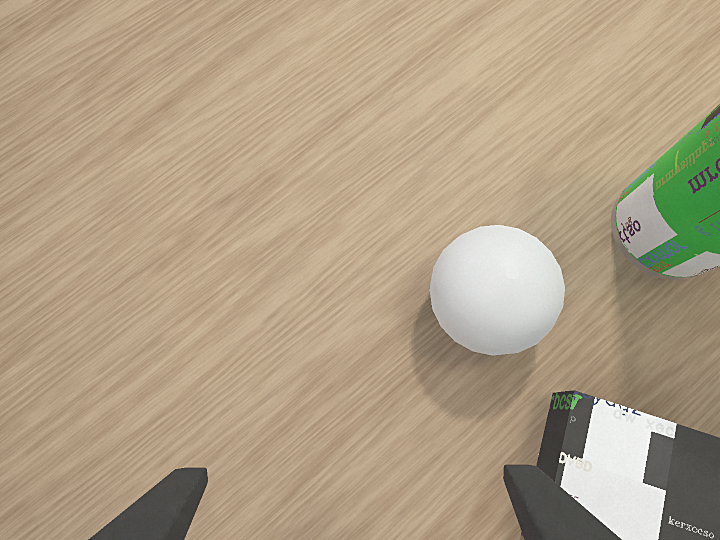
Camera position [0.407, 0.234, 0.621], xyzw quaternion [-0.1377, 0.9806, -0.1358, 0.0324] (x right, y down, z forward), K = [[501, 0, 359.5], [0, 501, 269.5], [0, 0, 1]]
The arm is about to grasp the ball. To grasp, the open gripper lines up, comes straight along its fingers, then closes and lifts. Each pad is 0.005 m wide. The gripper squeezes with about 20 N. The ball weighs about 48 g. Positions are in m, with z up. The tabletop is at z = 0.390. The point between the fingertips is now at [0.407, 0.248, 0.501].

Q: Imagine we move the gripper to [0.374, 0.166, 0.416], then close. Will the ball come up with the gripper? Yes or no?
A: Yes

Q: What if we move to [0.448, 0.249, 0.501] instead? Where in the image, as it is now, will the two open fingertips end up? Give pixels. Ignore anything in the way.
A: [41, 427] and [325, 424]

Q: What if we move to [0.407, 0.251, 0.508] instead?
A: [192, 491] and [509, 488]

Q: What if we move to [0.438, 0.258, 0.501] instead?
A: [62, 480] and [355, 478]
